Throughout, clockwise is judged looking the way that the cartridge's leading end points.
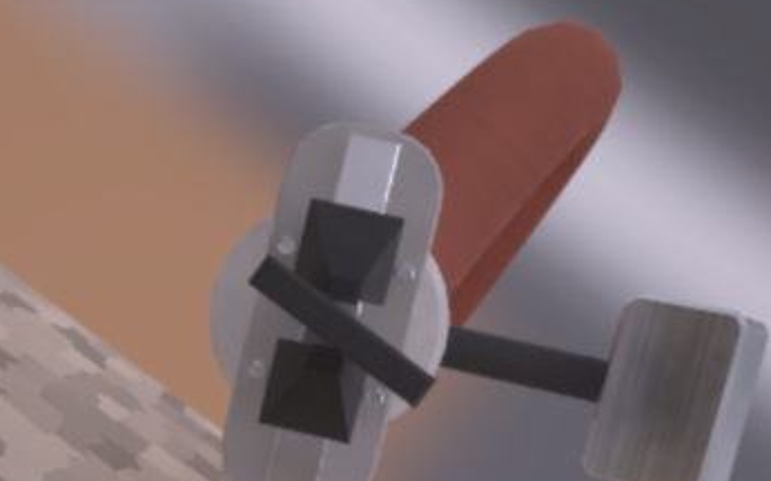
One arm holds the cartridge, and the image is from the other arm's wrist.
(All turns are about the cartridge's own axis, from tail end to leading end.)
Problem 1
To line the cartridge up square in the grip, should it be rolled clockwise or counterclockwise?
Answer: clockwise
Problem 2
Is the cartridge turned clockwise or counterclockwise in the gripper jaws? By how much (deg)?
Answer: counterclockwise, 24°
